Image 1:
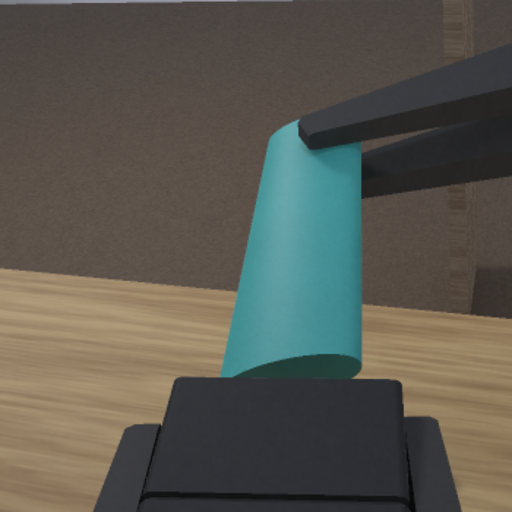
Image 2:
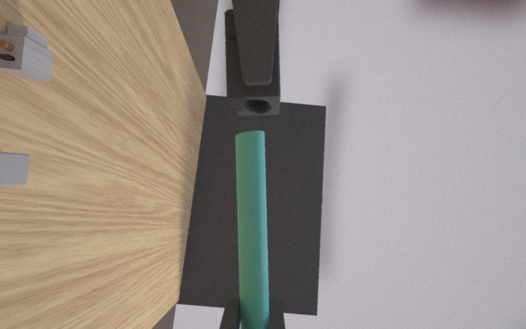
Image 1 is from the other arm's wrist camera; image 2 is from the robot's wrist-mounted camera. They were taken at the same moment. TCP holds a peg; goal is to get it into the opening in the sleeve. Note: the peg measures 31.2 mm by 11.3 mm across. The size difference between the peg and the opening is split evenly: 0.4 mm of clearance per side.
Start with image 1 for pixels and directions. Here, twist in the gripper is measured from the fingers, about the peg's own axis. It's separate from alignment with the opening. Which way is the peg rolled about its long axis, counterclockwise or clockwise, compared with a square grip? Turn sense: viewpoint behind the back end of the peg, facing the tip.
clockwise
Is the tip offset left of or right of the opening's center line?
left
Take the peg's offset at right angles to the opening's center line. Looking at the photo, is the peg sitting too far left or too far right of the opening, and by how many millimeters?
Too far left, 1.1 mm
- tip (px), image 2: [249, 134]
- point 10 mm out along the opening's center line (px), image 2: [257, 129]
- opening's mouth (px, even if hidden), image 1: [289, 417]
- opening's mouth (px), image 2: [256, 107]
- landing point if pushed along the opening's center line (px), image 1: [282, 431]
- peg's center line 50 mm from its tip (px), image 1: [304, 224]
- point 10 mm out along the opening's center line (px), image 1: [294, 373]
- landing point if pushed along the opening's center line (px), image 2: [248, 108]
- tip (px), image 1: [288, 380]
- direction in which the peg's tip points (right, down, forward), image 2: [-0.03, -1.00, -0.01]
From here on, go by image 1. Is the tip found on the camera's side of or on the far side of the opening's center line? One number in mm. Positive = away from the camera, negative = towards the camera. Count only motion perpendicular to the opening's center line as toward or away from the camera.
4.0
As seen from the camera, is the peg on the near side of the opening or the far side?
far
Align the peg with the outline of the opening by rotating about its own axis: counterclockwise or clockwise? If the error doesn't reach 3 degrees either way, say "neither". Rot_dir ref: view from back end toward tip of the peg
counterclockwise
